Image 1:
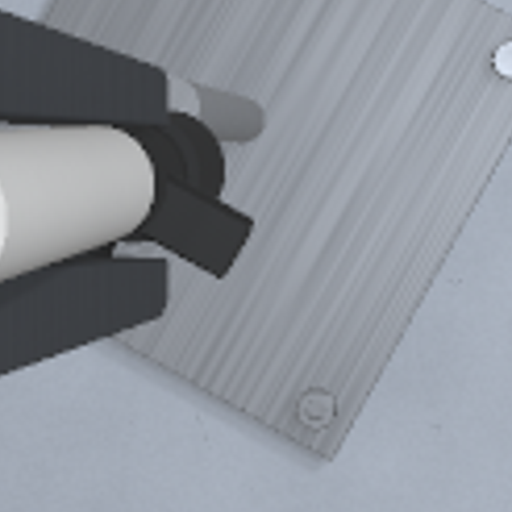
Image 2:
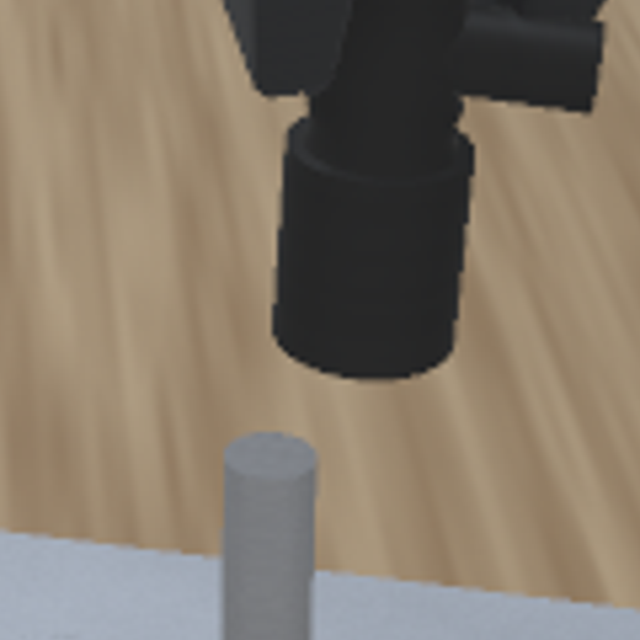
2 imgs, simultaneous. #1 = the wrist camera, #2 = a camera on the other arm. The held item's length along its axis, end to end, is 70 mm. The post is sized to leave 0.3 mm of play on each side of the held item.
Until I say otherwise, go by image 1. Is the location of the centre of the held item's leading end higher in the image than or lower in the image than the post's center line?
Lower
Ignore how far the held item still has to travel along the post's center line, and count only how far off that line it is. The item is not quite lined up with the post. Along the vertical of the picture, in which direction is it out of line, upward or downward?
Downward
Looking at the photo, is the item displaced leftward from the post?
No
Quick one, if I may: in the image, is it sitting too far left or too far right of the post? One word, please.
right
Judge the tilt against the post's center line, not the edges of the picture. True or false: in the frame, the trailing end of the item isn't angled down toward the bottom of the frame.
False
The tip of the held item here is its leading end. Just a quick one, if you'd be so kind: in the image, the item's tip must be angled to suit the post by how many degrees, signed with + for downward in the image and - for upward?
+2°
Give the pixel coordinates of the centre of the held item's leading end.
(165,170)
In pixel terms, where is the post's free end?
(169,106)
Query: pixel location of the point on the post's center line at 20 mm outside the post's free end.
(129,99)
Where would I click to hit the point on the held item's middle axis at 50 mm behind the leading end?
(22,199)
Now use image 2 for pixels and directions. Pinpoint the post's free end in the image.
(270,455)
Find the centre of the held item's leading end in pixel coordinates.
(363,338)
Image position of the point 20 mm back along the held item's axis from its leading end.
(387,65)
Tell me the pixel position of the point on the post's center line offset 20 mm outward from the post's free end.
(276,191)
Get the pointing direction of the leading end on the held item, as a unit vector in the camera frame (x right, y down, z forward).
[-0.09, 0.84, 0.54]
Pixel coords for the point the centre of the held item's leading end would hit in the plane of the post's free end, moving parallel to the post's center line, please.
(359,434)
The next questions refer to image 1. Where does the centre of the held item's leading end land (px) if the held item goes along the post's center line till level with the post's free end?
(179,169)
